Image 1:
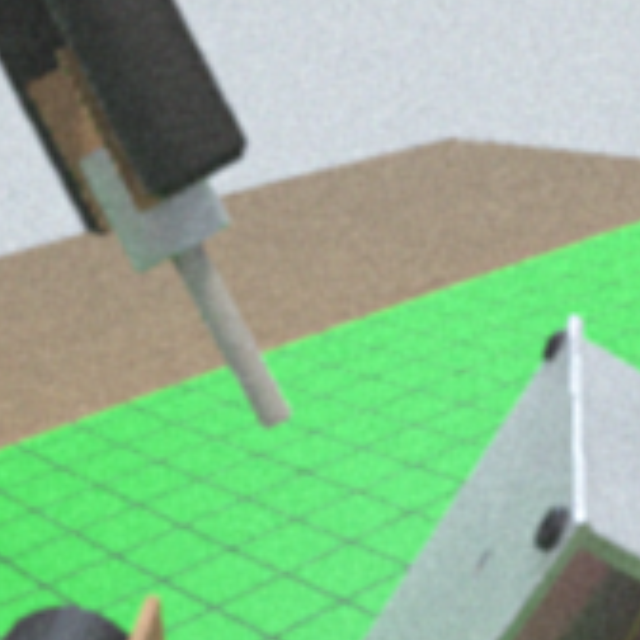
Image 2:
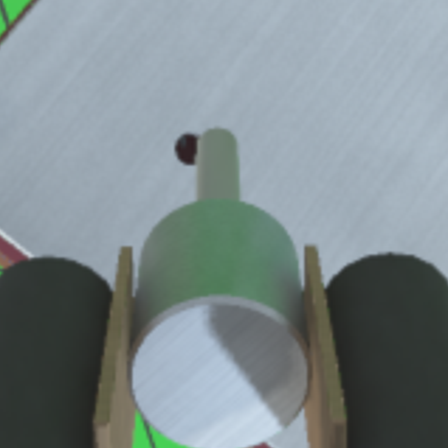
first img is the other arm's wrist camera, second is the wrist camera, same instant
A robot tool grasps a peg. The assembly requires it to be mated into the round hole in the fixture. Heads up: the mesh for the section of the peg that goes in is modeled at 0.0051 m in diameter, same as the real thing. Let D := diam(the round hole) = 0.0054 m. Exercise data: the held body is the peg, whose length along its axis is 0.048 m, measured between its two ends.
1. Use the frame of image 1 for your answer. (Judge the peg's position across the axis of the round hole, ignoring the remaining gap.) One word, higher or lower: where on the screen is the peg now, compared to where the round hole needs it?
higher

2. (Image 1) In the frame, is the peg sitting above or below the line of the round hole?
Above

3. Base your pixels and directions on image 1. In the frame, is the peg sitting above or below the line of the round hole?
Above

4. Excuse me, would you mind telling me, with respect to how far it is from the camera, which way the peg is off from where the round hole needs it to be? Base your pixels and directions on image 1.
Too near the camera

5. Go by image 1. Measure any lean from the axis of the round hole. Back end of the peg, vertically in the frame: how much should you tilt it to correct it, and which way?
32°, down

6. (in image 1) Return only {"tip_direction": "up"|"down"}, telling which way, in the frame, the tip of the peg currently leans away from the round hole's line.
{"tip_direction": "down"}

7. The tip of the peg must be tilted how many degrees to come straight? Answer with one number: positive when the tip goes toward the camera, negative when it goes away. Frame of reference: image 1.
+11°

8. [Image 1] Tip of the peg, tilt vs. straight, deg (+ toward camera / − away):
-11°
